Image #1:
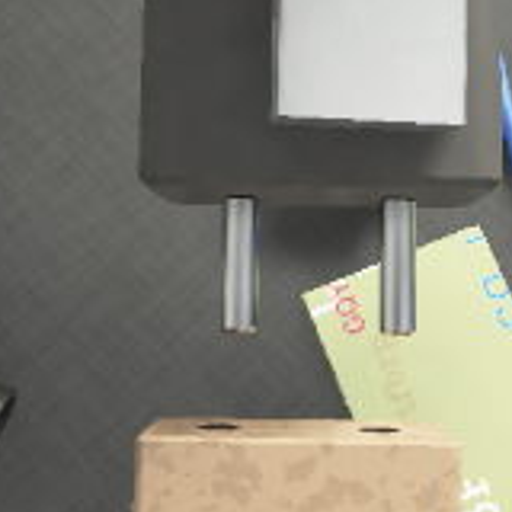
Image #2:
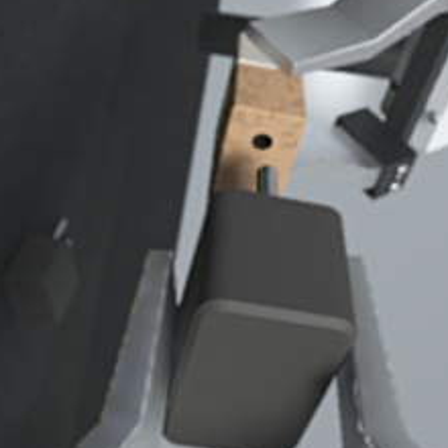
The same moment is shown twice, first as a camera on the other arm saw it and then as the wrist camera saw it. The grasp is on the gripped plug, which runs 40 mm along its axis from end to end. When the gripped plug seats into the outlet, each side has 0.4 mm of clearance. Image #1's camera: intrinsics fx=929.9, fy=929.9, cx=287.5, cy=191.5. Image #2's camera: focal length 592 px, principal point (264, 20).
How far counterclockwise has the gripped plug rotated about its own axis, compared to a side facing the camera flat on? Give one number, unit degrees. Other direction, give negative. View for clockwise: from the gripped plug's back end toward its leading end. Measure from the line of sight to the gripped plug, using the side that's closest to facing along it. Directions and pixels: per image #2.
-13
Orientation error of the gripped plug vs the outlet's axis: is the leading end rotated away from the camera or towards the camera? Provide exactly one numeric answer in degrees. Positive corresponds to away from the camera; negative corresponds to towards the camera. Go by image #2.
0
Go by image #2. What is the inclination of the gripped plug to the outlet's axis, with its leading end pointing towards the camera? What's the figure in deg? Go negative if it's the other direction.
0
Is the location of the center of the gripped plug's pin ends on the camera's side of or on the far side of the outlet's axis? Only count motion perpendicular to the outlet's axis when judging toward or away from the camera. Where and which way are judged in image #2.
camera's side
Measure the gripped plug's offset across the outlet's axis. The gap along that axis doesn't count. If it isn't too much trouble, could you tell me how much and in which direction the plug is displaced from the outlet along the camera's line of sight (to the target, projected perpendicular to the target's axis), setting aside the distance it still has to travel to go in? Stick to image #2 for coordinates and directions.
2.0 mm toward the camera
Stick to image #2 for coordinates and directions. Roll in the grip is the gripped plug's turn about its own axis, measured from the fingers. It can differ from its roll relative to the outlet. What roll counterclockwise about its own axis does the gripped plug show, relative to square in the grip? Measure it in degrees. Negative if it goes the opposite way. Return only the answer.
-13
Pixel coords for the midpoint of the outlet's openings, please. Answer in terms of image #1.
(298, 428)
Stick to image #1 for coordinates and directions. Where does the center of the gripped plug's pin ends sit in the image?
(317, 333)
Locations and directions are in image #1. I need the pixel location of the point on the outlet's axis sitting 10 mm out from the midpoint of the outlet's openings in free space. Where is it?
(299, 343)
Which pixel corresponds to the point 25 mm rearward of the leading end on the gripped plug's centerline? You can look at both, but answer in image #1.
(319, 127)
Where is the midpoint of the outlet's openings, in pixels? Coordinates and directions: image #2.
(253, 171)
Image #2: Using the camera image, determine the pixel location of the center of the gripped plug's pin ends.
(256, 201)
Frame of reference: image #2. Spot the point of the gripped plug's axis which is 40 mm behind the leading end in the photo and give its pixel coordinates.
(251, 392)
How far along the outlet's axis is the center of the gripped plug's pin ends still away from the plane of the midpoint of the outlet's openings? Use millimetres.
11.2 mm
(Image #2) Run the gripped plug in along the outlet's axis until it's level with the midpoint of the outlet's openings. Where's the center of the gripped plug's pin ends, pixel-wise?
(257, 165)
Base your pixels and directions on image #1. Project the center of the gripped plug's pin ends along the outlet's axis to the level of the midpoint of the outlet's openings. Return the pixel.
(316, 429)
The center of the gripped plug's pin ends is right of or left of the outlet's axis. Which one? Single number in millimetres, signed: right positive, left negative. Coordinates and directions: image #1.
+2.1
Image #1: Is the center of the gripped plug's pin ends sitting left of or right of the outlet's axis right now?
right
